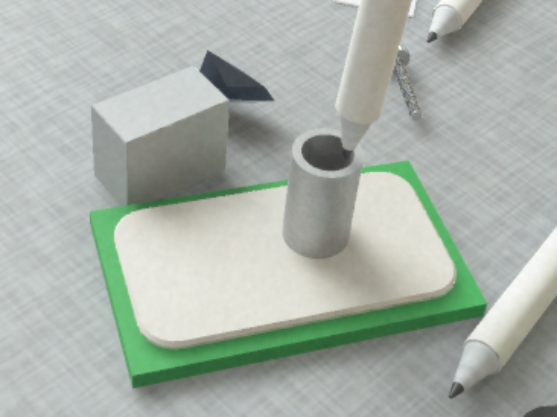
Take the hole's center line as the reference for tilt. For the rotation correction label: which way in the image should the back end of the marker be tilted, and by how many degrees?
Left, 4°
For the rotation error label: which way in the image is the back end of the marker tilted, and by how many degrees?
Right, 4°
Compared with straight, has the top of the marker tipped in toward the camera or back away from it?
It has tipped 4 degrees back away from the camera.
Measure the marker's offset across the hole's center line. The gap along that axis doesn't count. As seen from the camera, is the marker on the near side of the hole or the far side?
near
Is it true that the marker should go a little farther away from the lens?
Yes
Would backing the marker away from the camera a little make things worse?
No
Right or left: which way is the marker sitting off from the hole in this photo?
right
